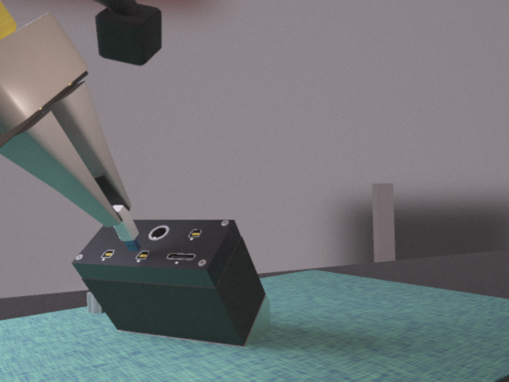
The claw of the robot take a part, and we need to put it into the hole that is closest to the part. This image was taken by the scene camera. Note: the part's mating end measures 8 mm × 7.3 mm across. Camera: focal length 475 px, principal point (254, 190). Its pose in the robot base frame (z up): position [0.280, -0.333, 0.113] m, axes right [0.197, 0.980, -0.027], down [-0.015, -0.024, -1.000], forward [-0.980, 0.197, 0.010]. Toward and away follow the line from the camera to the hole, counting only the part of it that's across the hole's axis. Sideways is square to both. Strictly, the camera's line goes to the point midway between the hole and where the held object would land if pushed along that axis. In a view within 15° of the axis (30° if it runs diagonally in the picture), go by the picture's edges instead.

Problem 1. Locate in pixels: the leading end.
(135, 248)
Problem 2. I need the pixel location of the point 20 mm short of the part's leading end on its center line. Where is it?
(126, 228)
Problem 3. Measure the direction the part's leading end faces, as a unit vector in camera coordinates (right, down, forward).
[0.23, 0.80, 0.55]
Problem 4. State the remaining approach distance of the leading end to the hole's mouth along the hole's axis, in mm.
7.1 mm
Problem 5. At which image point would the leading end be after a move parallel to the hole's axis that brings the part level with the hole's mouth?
(139, 254)
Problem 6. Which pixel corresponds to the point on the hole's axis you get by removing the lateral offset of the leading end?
(139, 248)
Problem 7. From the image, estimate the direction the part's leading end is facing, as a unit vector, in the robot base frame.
[-0.51, 0.32, -0.80]
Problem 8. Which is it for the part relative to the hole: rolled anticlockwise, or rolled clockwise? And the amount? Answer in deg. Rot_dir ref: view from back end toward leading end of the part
Unclear from this view: probably between 0° and 41° anticlockwise. I'd look again from closer, or from another side.
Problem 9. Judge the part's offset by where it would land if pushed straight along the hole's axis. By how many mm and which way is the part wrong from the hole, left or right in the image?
2.1 mm left
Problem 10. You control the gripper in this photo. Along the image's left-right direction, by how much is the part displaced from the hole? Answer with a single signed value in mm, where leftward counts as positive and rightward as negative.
+2.1 mm
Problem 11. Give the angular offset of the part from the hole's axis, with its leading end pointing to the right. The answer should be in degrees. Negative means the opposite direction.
-3
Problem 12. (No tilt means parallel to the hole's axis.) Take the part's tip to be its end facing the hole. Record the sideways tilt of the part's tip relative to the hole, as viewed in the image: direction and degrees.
Left, 3°
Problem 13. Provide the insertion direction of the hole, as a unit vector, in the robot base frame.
[-0.48, 0.37, -0.79]
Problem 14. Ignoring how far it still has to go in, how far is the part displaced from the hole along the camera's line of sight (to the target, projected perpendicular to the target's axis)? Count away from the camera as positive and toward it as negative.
+2.5 mm
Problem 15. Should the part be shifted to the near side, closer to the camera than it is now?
Yes
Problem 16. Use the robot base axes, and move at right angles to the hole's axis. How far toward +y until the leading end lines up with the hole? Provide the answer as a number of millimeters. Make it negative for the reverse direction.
+2.6
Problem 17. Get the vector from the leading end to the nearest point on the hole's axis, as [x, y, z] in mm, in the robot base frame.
[2.0, 2.6, 0.0]
